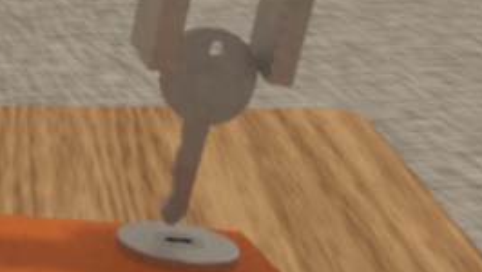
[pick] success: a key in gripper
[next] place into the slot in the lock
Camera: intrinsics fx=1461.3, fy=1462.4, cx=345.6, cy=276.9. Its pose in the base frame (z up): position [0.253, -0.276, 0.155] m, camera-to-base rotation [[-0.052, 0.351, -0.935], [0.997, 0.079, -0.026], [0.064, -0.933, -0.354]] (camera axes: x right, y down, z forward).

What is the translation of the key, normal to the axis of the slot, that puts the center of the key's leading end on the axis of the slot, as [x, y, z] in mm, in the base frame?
[1.3, 3.2, -0.3]
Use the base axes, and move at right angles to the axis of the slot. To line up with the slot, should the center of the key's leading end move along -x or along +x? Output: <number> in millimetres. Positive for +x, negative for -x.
1.3
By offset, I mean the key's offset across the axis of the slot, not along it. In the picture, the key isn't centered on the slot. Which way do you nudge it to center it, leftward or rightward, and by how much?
Rightward, 3.1 mm
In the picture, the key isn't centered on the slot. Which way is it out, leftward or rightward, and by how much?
Leftward, 3.1 mm
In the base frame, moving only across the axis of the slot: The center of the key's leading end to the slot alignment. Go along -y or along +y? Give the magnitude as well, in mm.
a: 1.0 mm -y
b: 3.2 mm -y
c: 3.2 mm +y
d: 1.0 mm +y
c
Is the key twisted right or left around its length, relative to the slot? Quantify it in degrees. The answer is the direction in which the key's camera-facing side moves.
Hard to tell from this view: somewhere between 27° left and 5° right. A closer look or another angle would help.
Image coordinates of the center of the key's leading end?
(168, 223)
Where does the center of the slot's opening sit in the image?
(178, 240)
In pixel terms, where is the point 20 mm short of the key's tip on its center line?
(190, 143)
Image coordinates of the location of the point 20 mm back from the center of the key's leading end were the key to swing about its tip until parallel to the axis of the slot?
(181, 142)
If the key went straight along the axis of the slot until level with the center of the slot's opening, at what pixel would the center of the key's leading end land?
(166, 236)
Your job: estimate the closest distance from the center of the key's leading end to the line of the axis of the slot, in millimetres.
3.5 mm
